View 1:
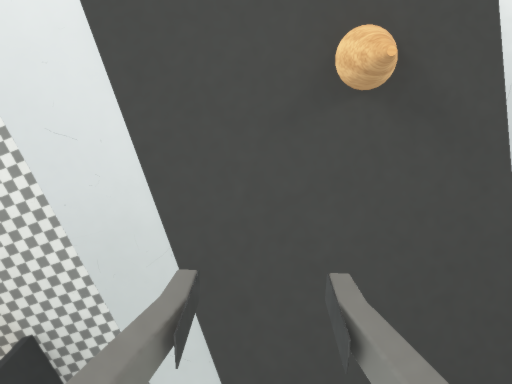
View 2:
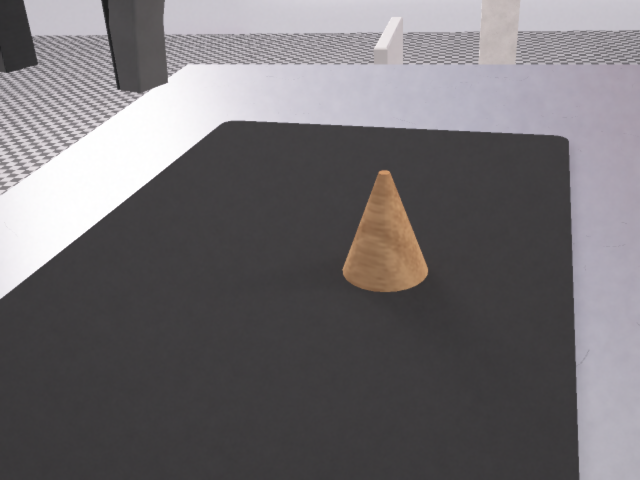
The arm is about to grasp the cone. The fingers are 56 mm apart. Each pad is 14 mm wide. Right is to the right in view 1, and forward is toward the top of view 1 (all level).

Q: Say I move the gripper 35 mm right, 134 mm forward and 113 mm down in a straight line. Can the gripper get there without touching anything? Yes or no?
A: No
